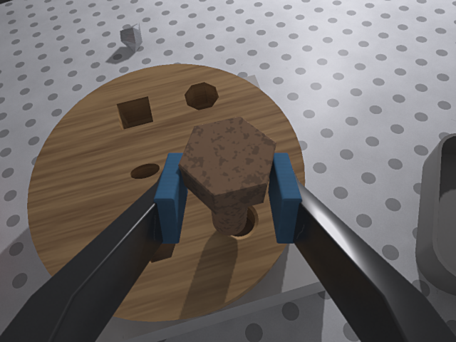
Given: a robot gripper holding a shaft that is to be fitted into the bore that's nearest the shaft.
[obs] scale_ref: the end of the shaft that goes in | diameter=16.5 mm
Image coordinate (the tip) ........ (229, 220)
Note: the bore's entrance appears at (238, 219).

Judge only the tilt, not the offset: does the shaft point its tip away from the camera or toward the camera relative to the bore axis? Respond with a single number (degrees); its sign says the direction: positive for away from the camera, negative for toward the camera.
-7
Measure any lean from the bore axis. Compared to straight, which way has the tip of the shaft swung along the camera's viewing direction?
Toward the camera
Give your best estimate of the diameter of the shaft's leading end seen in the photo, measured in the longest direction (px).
25 px
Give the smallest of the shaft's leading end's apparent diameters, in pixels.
24 px
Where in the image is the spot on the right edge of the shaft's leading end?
(241, 219)
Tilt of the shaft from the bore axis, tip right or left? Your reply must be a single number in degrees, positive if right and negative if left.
-3
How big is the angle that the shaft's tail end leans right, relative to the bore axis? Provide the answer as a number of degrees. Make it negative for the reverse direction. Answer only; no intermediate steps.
+3
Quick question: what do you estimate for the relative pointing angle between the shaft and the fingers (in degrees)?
66 degrees
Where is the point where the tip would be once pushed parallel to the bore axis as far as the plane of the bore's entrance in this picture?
(229, 222)
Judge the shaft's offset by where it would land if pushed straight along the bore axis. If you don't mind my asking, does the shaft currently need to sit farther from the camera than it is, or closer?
farther
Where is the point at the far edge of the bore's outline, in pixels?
(236, 203)
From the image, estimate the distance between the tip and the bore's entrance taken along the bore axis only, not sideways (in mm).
3.5 mm
